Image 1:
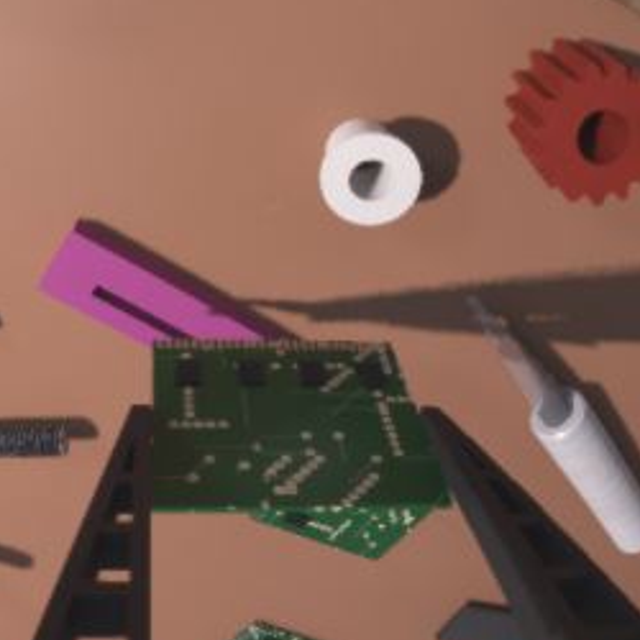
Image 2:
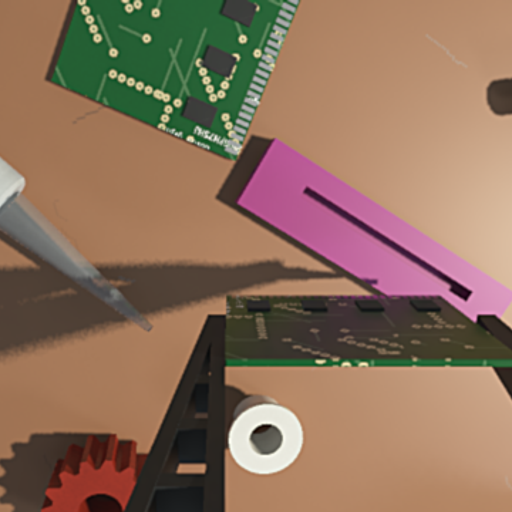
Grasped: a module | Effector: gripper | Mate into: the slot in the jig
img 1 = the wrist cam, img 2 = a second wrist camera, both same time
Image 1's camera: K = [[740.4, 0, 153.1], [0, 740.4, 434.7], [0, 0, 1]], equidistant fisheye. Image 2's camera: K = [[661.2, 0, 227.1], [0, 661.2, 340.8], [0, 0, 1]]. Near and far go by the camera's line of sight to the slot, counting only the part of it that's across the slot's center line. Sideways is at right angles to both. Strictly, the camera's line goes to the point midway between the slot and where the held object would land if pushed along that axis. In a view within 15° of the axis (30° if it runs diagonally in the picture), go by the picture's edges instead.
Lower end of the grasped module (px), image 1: [273, 341]
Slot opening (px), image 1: [193, 343]
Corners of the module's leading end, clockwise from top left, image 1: [155, 338], [386, 341], [385, 346], [155, 343]
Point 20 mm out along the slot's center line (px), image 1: [188, 393]
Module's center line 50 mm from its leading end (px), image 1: [305, 495]
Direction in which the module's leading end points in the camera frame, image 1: [0.00, -0.67, 0.74]
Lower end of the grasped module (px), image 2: [332, 297]
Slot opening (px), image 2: [389, 245]
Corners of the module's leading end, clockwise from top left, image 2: [229, 294], [436, 294], [435, 300], [229, 300]
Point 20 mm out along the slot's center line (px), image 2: [414, 254]
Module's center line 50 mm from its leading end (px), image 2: [370, 357]
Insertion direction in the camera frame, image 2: [-0.10, -0.25, 0.96]
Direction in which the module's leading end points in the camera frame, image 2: [0.00, -0.30, 0.95]
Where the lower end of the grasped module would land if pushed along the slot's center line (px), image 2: [321, 289]
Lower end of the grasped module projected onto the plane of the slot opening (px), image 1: [272, 310]

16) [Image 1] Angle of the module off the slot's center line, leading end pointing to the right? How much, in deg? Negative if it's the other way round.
-6

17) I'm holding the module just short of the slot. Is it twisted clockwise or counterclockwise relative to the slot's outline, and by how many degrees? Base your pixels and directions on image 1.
Counterclockwise, 31 degrees.

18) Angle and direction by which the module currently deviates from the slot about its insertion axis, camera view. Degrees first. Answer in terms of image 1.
31° counterclockwise

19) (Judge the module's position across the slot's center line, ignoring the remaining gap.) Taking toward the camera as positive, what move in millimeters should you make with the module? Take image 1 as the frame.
-11 mm

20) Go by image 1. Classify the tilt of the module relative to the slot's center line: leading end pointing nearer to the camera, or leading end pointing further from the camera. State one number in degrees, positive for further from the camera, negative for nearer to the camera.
+3

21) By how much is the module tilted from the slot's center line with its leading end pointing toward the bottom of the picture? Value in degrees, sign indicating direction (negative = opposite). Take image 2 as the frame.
-5

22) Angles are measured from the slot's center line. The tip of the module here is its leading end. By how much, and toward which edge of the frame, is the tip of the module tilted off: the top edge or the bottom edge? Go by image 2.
5° toward the top edge
